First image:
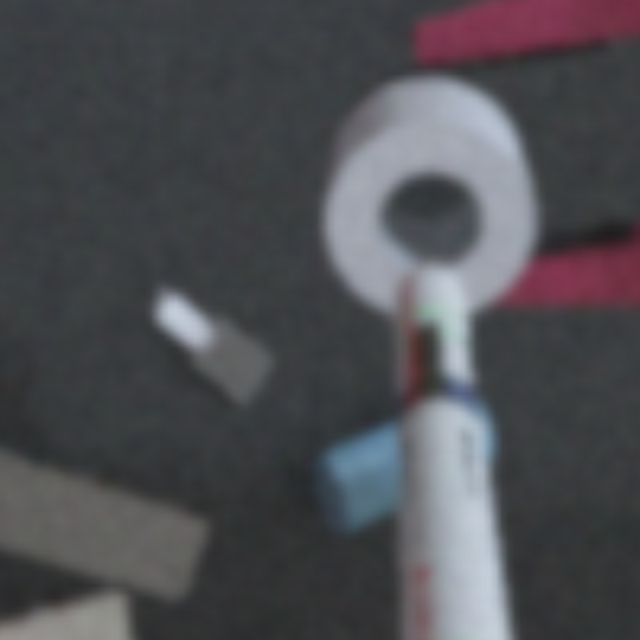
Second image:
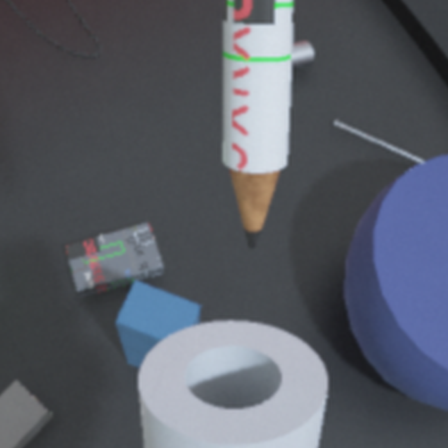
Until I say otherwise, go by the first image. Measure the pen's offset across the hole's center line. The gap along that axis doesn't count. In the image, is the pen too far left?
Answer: Yes
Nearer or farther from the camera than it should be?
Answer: nearer
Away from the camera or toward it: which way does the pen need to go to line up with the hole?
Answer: away
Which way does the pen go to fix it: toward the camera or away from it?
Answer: Away from the camera, 2 mm.
